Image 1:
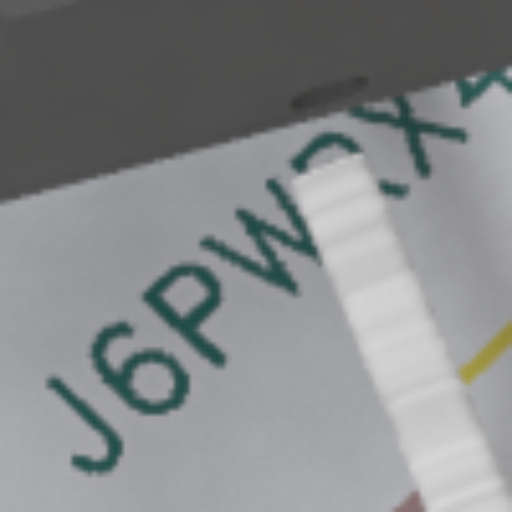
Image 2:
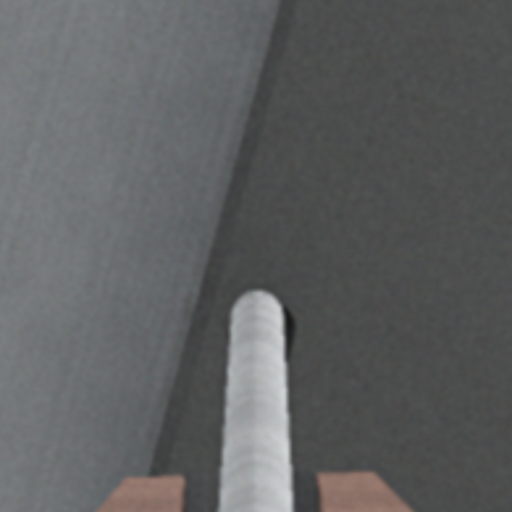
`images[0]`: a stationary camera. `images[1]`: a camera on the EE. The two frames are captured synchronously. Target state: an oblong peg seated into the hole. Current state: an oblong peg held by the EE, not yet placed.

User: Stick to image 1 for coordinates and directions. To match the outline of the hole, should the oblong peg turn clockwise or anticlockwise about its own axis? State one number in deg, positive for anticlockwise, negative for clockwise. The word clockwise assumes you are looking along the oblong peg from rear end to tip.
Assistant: -17

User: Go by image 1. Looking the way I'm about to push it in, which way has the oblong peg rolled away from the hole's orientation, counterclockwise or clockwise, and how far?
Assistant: Counterclockwise, 17°.

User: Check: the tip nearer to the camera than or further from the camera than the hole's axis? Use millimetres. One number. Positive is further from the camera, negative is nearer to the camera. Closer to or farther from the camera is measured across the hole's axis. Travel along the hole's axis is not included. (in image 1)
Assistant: 0.5

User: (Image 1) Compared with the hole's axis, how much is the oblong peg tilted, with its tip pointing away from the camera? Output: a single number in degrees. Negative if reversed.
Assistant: 0
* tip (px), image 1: (328, 170)
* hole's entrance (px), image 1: (328, 93)
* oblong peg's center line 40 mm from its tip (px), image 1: (452, 463)
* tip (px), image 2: (257, 340)
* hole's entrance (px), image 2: (264, 351)
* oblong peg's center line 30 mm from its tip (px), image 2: (256, 452)
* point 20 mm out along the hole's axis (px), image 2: (265, 417)
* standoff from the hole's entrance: 9.2 mm
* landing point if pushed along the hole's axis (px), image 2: (257, 315)
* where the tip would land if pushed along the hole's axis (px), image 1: (301, 106)

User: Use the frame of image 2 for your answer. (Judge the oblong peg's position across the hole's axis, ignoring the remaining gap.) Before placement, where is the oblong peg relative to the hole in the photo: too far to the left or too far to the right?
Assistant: It's too far to the left.

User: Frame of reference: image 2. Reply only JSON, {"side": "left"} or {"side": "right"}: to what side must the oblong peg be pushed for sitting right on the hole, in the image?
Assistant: {"side": "right"}
